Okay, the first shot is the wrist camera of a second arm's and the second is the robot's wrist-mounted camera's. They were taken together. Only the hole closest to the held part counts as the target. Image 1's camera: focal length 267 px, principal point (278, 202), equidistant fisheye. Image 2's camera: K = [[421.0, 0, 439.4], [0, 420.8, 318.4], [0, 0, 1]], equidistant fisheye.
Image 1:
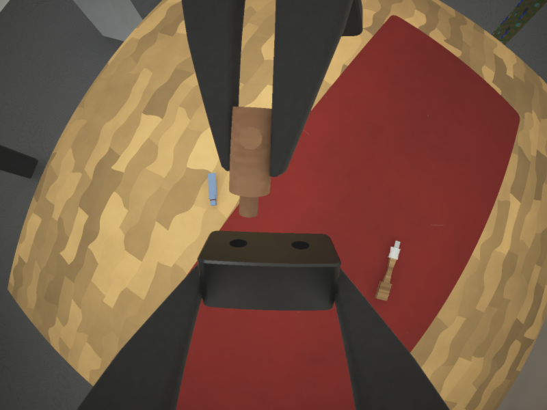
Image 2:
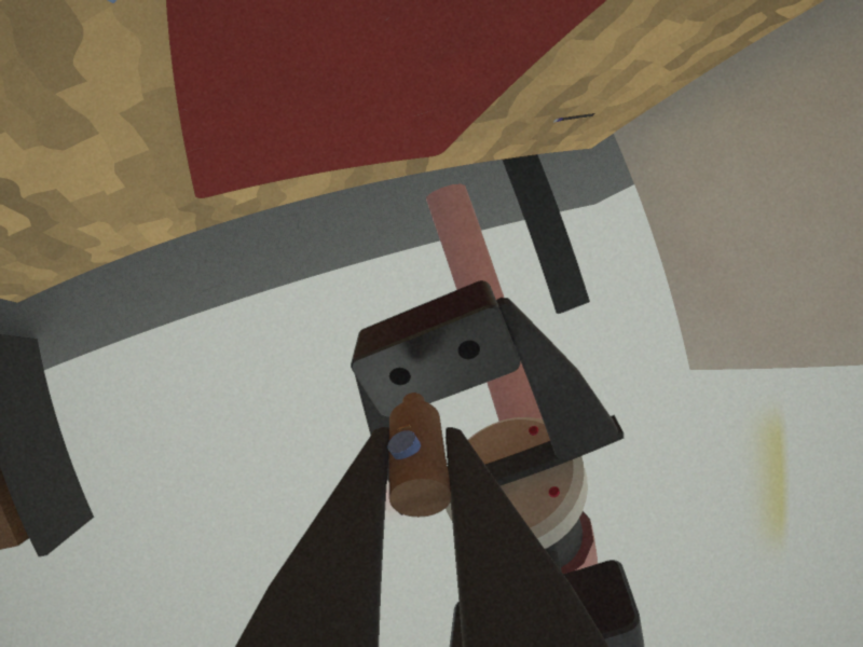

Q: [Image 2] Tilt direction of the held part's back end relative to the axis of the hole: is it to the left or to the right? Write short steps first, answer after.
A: Leading end at (413, 401)
30 mm back along its center line: (419, 486)
If it were straight, that would be at (412, 487)
The difference has a component of 6.5 px to the right
At about 4.77 px/mm, that's 6.5 / 4.77 = 1.4 mm
Its back end leans asin(1.4 / 30) = 3° that way, so its leading end points to the left
=> Right

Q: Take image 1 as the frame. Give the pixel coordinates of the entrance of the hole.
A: (238, 243)

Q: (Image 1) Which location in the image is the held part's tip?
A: (248, 214)

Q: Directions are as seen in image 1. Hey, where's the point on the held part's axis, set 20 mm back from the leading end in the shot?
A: (251, 152)

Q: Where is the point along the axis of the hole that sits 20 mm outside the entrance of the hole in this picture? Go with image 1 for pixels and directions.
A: (237, 186)

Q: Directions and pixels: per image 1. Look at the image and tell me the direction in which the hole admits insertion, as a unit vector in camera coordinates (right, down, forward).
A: [-0.04, 0.95, 0.31]

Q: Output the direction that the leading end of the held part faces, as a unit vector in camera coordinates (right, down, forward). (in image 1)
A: [-0.08, 0.94, 0.32]

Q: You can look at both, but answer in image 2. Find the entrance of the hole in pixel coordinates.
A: (399, 376)

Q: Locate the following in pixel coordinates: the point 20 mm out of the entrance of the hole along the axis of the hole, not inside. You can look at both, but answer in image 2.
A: (397, 421)

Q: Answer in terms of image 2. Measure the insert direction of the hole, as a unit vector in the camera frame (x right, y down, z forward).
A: [-0.05, -0.45, 0.89]

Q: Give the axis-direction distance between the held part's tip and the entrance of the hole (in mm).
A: 11.5

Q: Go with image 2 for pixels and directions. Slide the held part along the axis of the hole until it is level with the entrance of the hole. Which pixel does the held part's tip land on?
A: (413, 376)

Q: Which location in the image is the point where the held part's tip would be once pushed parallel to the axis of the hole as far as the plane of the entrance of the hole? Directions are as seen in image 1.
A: (248, 245)

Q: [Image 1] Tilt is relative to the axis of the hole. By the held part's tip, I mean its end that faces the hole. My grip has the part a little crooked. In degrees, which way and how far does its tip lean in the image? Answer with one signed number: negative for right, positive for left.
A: 2°

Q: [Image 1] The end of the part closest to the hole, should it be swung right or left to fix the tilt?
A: It should be swung right.
